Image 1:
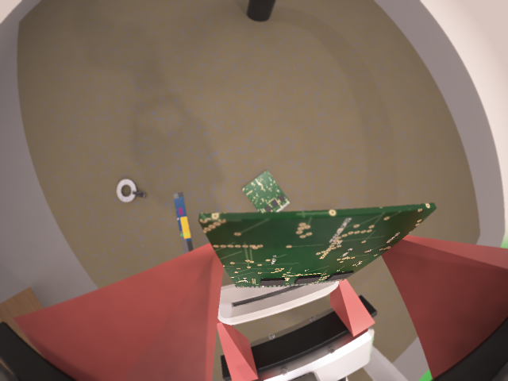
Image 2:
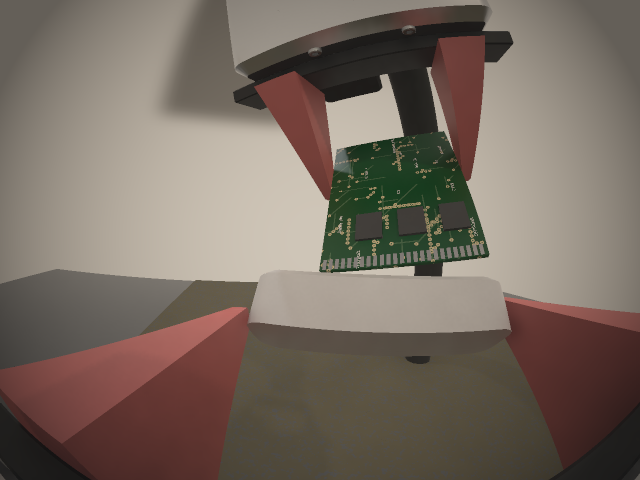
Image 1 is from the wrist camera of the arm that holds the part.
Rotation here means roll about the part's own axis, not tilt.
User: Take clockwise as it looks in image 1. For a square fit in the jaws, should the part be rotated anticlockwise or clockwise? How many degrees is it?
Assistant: 0.1° clockwise
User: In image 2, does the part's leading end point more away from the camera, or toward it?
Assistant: Toward
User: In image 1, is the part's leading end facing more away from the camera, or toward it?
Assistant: Away
